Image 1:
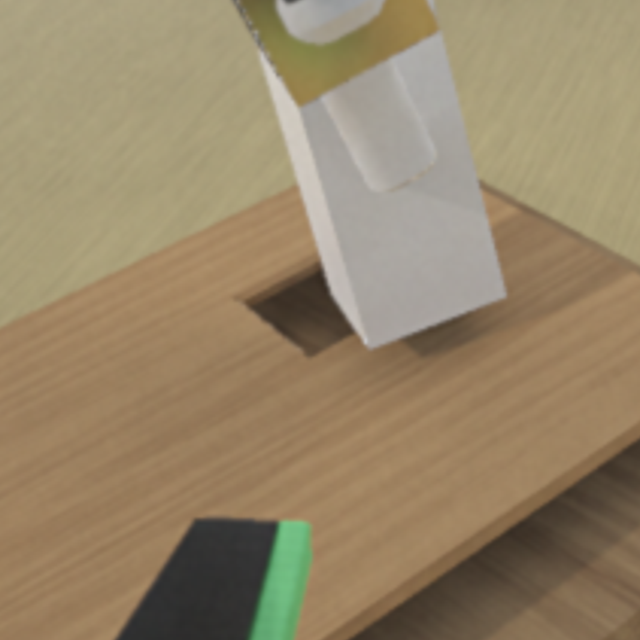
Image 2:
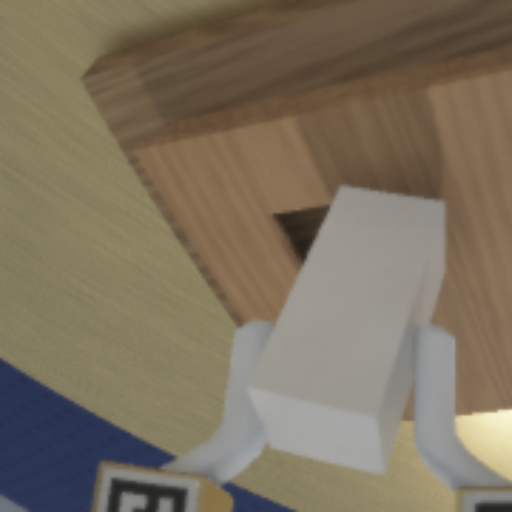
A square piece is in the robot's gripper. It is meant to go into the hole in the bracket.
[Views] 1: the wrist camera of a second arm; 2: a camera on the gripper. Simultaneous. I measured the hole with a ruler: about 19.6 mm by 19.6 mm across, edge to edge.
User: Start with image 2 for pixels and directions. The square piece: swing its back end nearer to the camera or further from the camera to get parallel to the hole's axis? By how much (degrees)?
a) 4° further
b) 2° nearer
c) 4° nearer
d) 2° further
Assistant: c

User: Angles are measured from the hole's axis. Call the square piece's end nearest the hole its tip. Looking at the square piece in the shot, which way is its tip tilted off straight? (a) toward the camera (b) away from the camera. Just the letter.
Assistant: a

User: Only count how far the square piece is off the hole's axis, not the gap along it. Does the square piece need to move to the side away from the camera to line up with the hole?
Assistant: Yes

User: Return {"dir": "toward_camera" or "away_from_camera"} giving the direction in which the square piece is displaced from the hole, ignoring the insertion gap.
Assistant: {"dir": "toward_camera"}

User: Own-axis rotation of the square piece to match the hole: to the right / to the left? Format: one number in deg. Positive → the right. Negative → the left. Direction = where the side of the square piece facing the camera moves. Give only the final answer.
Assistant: -16

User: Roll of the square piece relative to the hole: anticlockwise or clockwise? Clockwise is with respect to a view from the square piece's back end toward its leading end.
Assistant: clockwise

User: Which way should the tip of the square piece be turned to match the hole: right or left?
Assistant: Left

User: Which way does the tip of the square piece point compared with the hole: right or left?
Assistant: Right

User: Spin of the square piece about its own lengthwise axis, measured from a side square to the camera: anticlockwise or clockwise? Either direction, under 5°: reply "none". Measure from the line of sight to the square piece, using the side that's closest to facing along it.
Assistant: anticlockwise

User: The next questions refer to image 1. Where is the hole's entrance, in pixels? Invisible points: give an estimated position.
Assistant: (332, 292)

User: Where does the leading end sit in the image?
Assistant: (416, 295)

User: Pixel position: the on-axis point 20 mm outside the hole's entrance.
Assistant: (305, 171)

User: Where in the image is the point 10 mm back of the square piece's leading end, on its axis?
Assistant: (398, 229)

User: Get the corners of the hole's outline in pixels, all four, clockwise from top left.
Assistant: (239, 296), (351, 238), (427, 287), (311, 352)

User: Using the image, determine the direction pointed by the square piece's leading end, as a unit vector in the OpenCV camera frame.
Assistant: [0.21, 0.90, 0.38]

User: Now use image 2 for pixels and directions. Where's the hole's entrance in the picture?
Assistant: (333, 245)

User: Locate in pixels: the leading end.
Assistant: (394, 230)

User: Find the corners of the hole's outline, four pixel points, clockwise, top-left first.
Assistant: (270, 217), (362, 202), (394, 271), (308, 283)

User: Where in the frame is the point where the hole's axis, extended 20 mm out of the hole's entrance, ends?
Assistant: (315, 321)

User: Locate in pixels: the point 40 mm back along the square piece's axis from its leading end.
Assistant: (327, 410)

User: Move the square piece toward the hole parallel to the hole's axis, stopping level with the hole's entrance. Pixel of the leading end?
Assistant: (396, 216)

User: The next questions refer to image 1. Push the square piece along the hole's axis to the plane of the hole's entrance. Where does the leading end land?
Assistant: (421, 318)
